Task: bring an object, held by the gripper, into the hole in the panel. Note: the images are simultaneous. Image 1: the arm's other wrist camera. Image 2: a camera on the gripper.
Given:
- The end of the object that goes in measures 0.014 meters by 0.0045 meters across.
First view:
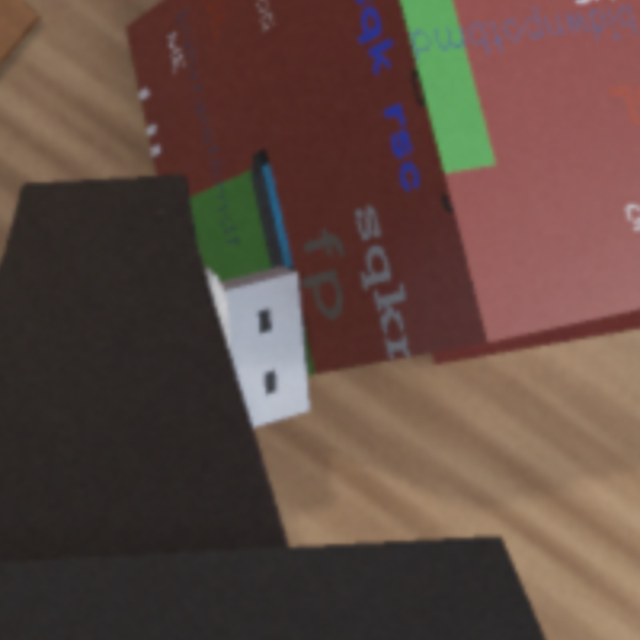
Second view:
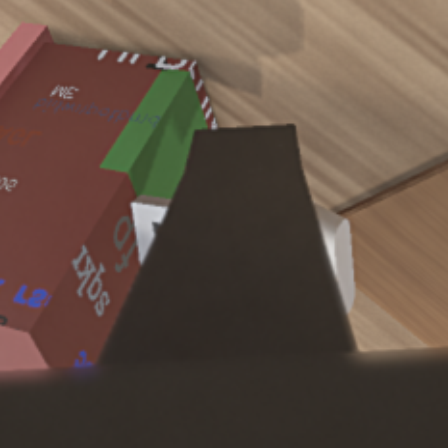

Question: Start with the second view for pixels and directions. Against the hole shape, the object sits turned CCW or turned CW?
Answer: CW
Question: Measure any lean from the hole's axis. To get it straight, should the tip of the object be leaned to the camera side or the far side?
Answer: Lean it 3° to the camera side.
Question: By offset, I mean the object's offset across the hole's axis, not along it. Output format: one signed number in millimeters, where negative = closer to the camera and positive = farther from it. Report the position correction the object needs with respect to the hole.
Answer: 16.3
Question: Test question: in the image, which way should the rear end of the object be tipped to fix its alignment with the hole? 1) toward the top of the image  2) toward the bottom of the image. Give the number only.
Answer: 2
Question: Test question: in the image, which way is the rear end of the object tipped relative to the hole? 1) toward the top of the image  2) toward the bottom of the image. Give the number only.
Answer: 1
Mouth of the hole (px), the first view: [270, 217]
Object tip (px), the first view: [292, 335]
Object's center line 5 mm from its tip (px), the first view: [249, 347]
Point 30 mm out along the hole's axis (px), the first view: [11, 261]
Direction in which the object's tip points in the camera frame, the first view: [0.89, -0.14, 0.43]
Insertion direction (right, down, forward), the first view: [0.91, -0.08, 0.42]
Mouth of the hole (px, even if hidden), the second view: [158, 229]
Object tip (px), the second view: [143, 235]
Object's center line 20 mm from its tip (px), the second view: [254, 253]
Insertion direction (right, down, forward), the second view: [-0.91, -0.09, 0.42]
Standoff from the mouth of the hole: 6.2 mm
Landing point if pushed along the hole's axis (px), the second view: [111, 228]
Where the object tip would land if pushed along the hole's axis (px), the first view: [345, 324]
